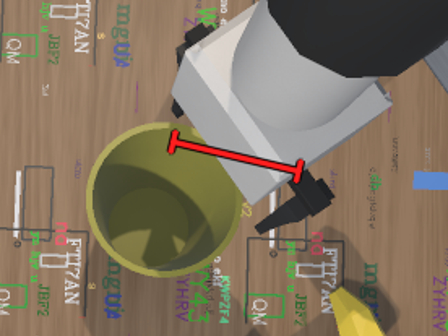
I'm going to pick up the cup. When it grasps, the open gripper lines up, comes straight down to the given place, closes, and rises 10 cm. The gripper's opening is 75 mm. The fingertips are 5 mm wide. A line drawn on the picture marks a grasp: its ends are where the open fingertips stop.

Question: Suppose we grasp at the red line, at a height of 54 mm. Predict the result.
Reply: A finger hits the cup on the way in.
